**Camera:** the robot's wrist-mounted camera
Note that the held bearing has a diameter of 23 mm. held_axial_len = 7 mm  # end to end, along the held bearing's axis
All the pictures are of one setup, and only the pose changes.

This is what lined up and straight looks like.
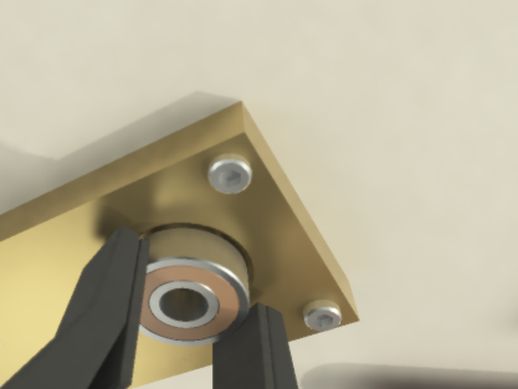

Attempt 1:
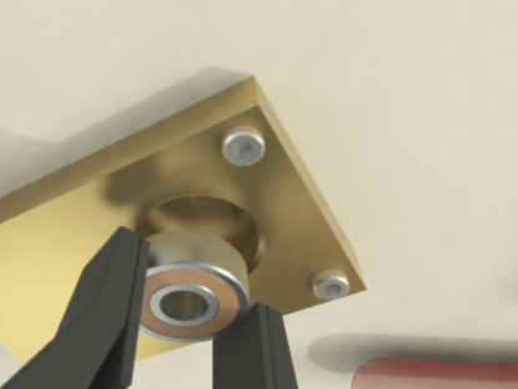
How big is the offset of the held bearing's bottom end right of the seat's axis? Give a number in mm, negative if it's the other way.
-2
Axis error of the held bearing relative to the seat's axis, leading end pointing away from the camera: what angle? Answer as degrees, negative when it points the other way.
-2.7
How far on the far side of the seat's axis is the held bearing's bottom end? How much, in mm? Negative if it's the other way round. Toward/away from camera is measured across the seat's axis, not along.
2
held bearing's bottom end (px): [184, 273]
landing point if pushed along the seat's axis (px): [185, 252]

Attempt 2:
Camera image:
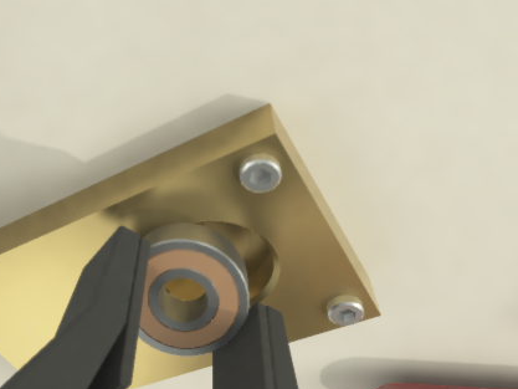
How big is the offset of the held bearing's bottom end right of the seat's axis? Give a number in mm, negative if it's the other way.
-5
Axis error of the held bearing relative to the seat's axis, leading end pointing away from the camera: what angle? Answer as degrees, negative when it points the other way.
18.3
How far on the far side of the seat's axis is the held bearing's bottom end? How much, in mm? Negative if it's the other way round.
-1
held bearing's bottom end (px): [185, 279]
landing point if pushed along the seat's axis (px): [186, 265]

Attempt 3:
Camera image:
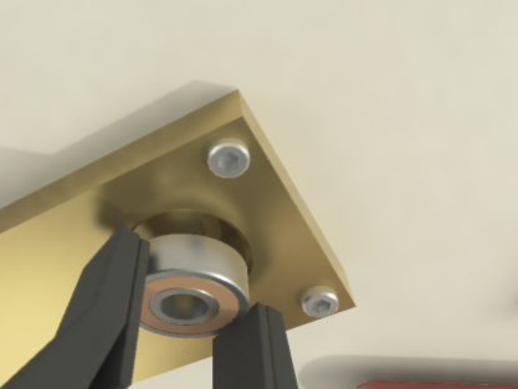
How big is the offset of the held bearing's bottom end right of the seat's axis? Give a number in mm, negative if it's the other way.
0
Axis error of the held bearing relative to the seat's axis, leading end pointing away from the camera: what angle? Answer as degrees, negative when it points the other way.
-12.4
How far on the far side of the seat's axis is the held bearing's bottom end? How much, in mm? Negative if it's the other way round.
0
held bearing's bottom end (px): [184, 272]
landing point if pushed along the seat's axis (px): [185, 262]

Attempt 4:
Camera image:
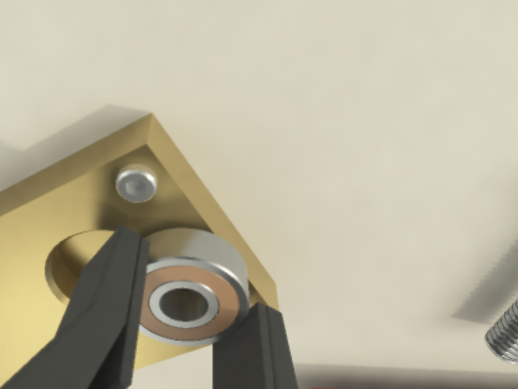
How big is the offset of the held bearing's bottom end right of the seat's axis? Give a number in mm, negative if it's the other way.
14
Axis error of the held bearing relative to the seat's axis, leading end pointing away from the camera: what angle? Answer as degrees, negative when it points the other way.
0.0
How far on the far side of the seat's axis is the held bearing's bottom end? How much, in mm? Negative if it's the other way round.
-5
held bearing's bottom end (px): [185, 274]
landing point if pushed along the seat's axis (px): [185, 269]

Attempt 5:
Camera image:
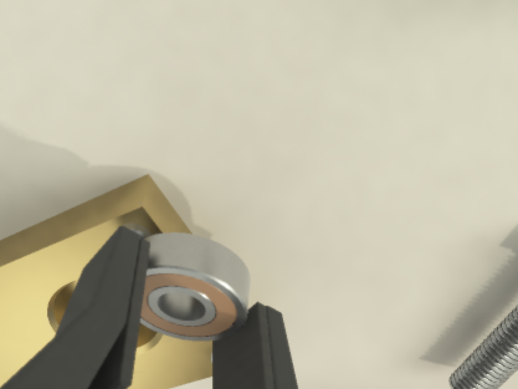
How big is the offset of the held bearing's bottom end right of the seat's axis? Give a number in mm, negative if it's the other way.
15
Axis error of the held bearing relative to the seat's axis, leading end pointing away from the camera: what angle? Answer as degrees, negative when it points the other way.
-10.2
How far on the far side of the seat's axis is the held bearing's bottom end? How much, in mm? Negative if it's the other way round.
-21
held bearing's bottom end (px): [188, 272]
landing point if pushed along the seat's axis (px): [189, 258]

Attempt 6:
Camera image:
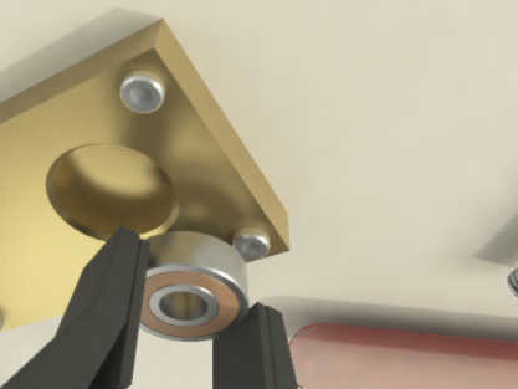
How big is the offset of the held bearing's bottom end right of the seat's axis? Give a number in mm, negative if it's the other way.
16
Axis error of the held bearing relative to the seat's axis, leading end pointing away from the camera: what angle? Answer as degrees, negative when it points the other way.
-0.2
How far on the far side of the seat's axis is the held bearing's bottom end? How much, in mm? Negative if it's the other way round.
9
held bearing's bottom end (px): [185, 273]
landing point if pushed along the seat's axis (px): [188, 246]

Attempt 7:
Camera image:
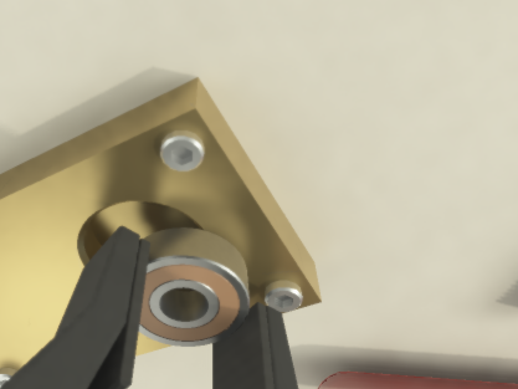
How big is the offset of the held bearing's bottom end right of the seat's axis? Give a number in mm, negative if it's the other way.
8
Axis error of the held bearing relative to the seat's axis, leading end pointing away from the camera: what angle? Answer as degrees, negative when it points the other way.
2.7
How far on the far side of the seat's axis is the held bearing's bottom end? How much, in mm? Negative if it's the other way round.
3
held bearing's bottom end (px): [185, 274]
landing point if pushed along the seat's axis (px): [185, 270]
